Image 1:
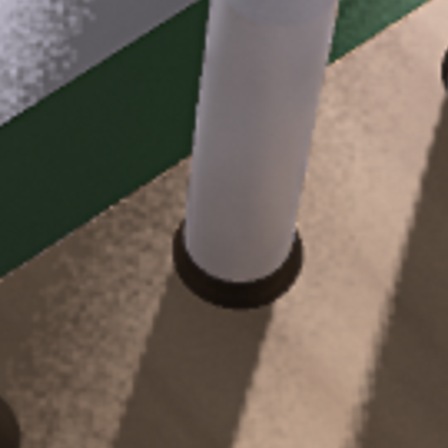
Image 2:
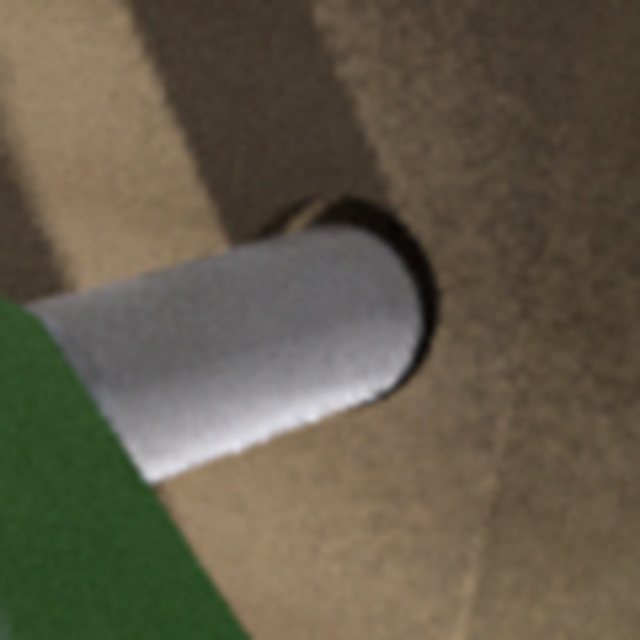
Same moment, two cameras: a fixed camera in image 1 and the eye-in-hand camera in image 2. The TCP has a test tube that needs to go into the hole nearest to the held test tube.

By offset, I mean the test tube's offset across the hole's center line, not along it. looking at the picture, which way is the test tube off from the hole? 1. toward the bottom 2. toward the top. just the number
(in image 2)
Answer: 1

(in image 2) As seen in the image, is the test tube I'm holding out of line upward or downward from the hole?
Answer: downward
